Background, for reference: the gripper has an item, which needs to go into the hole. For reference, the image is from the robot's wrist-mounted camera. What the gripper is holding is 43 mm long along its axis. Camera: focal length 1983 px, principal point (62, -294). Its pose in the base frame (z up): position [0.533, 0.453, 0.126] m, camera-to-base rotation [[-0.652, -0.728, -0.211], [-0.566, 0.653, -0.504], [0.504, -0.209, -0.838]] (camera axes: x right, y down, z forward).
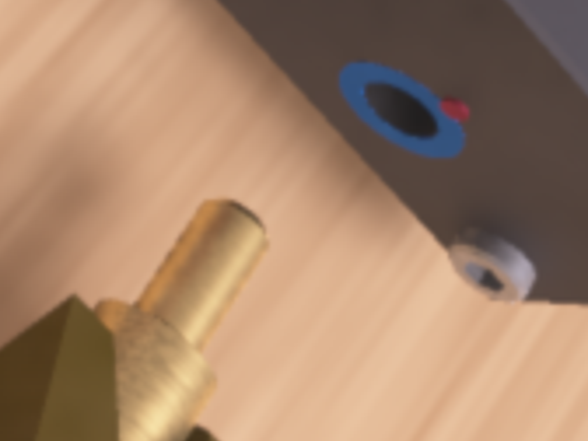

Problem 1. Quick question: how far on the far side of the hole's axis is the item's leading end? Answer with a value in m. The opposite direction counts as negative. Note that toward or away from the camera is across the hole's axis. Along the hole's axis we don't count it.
0.0048

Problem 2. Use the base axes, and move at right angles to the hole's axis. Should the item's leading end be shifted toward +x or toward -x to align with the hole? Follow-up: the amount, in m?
-x, 0.0021 m

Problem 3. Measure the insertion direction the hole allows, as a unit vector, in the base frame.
[0.00, -1.00, 0.00]

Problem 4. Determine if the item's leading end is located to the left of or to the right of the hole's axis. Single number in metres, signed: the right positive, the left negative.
-0.0051

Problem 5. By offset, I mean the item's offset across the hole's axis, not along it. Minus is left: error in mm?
-5.1 mm

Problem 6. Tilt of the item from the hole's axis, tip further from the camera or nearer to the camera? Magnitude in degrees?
Further, 1°

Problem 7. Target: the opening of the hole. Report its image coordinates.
(400, 110)

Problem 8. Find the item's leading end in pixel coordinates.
(241, 216)

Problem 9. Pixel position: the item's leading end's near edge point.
(246, 207)

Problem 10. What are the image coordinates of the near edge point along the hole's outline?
(411, 94)

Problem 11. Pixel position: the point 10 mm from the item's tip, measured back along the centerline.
(163, 334)

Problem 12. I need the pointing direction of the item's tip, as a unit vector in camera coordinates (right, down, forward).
[0.56, -0.65, 0.51]

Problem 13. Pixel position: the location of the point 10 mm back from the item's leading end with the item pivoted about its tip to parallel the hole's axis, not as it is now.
(162, 334)

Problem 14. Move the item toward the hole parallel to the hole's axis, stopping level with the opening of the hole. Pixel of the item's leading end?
(322, 94)
